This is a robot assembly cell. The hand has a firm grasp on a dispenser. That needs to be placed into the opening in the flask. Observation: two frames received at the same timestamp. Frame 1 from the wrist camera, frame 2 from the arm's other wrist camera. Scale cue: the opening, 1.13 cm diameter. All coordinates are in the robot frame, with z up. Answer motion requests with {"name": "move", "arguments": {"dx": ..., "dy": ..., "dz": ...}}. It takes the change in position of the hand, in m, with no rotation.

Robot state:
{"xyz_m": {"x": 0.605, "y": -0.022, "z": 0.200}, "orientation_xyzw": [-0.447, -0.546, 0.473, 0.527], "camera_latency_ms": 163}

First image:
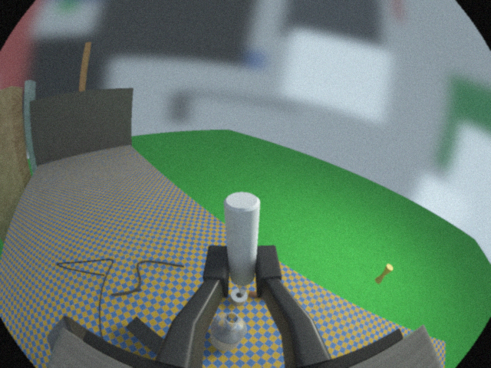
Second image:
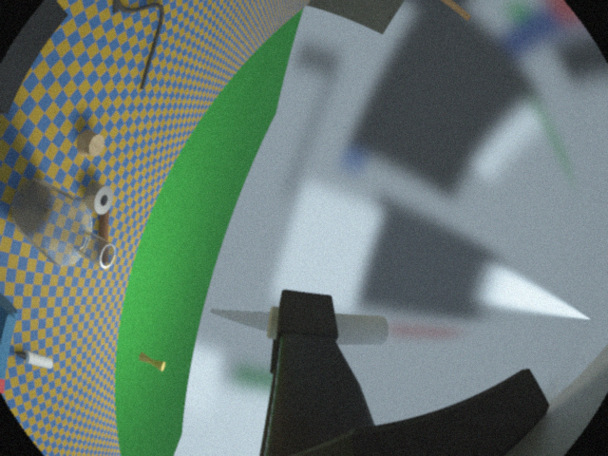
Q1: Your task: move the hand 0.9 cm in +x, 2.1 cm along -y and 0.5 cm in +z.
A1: {"name": "move", "arguments": {"dx": 0.009, "dy": -0.021, "dz": 0.005}}
